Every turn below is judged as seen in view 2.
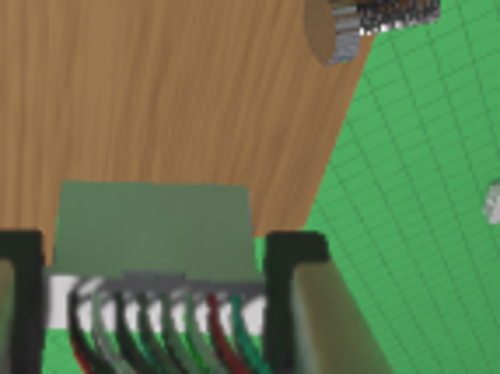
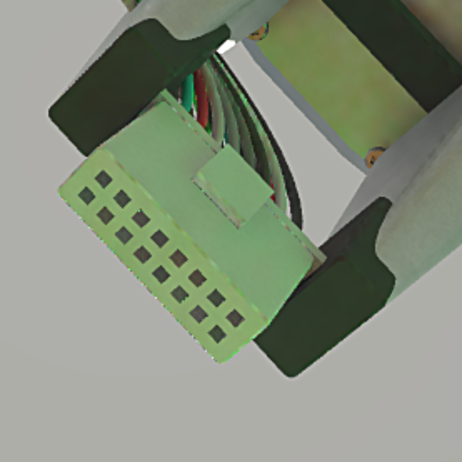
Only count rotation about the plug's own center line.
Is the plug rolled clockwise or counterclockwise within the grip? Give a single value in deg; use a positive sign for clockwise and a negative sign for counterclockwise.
-1.1
